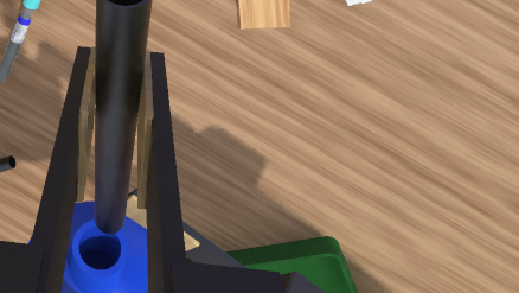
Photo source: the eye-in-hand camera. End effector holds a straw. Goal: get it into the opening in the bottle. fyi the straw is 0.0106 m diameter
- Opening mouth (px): [99, 247]
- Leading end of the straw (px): [109, 218]
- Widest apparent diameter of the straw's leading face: 31 px
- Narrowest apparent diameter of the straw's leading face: 30 px
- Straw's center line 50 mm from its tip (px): [113, 160]
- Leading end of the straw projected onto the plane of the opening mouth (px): [107, 229]
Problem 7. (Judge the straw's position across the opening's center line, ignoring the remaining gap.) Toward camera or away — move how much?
6.9 mm toward the camera.
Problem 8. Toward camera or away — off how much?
6.9 mm away from the camera.
